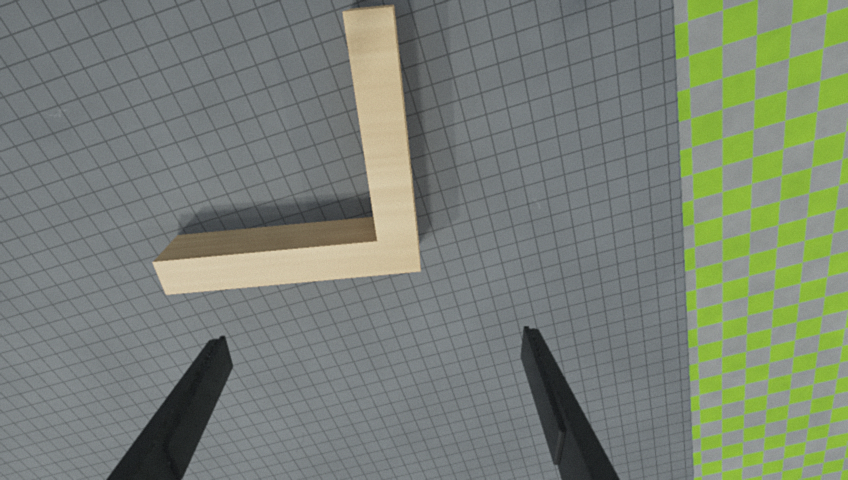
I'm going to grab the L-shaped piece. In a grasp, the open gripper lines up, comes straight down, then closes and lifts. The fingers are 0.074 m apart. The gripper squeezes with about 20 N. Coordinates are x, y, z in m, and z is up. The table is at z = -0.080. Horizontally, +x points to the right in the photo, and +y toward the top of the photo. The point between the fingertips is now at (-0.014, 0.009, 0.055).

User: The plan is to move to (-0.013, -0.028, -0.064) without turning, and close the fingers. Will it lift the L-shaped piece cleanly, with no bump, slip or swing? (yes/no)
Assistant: no
